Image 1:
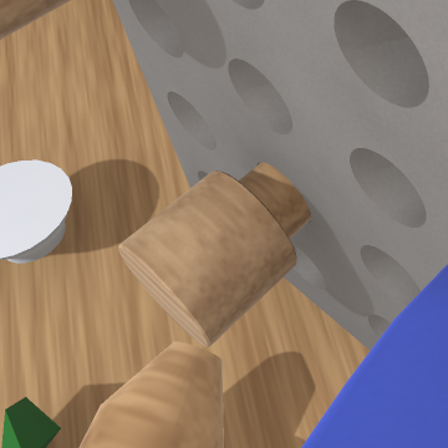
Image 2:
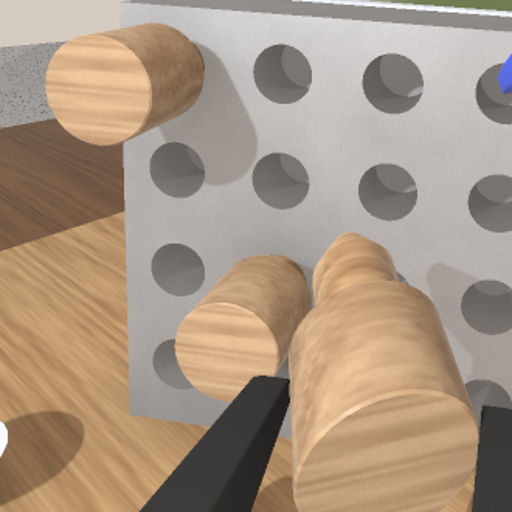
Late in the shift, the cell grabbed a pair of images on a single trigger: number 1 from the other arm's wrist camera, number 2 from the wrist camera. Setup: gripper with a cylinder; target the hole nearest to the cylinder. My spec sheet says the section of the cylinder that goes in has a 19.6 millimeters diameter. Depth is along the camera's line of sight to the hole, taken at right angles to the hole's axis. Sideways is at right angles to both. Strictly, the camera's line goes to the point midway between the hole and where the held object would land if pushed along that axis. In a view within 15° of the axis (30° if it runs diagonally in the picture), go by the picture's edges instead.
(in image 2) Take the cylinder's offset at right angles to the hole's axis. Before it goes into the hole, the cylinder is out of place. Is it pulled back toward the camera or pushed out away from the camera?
Pulled back

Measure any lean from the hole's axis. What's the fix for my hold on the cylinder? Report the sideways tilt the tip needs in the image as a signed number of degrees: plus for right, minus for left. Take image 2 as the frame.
24°

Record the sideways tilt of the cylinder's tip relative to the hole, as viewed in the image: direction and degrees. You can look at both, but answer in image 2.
Left, 24°
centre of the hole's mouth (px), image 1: (387, 188)
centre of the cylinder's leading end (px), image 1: (197, 351)
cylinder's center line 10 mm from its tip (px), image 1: (168, 415)
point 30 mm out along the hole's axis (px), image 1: (273, 297)
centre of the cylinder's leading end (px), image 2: (348, 245)
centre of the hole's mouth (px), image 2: (387, 192)
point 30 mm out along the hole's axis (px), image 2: (363, 234)
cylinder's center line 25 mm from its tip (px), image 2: (361, 314)
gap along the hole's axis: 45 mm
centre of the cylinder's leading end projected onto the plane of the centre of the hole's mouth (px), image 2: (387, 179)
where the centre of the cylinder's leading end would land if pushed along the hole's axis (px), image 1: (385, 174)

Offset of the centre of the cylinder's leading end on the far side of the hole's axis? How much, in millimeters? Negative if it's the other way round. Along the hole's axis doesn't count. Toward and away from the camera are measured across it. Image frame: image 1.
-4
